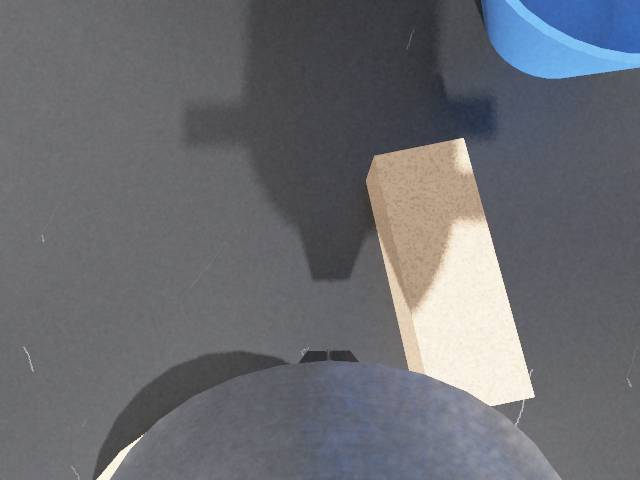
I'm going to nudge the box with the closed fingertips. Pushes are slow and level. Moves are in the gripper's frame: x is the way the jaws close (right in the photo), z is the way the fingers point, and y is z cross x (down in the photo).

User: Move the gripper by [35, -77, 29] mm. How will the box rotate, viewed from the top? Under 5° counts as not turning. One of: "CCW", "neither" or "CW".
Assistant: CW

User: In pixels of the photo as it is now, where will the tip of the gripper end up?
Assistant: [413, 135]

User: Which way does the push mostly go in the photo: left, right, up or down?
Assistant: up

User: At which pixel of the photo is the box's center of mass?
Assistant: [437, 272]

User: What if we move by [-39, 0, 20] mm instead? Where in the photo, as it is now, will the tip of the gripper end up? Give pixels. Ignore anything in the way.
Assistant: [234, 333]

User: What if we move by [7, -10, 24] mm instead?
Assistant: [344, 303]

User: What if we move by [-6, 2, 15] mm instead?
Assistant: [313, 343]

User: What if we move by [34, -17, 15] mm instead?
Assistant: [414, 294]
